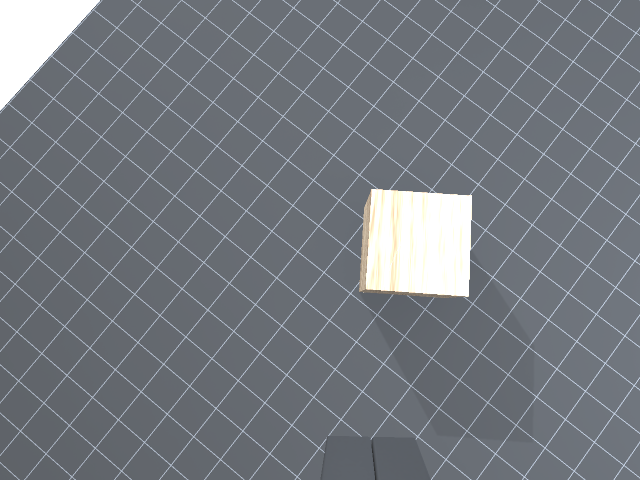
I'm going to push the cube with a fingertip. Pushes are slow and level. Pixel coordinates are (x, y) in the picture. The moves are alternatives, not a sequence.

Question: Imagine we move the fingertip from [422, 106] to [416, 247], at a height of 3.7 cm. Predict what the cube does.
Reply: It slides along with almost no turn.

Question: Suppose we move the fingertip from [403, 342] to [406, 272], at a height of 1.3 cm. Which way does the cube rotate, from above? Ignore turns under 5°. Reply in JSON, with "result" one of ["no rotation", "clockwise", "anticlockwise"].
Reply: {"result": "no rotation"}

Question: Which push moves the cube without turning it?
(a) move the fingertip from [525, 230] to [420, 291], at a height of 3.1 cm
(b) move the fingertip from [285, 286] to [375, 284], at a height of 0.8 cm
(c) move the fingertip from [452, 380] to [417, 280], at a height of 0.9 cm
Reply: (c)
